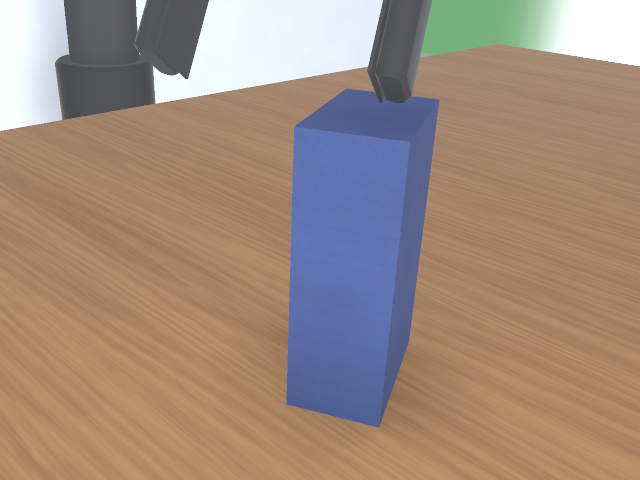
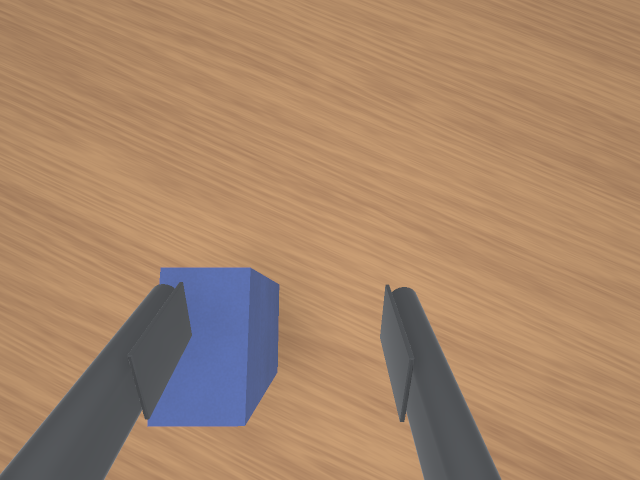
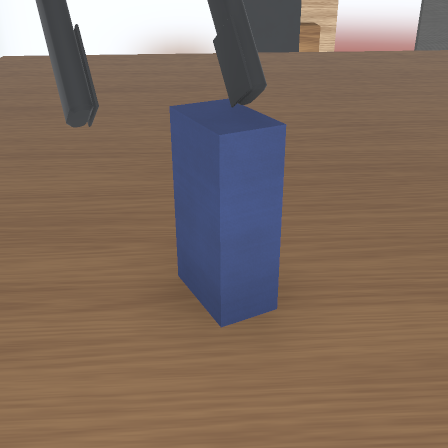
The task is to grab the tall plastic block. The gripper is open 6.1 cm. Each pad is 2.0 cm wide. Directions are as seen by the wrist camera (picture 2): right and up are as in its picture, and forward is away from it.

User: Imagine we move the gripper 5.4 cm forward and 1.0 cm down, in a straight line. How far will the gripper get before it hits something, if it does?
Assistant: About 0.4 cm

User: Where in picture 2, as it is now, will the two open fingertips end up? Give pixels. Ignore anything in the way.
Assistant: [230, 308] and [360, 310]

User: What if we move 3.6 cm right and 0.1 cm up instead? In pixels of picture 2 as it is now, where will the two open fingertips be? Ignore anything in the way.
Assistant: [303, 305] and [497, 307]

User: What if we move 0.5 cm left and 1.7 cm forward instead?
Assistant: [192, 299] and [360, 301]

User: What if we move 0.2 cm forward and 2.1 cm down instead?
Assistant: [190, 375] and [381, 377]

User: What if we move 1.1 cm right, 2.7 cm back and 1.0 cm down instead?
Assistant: [190, 375] and [448, 377]
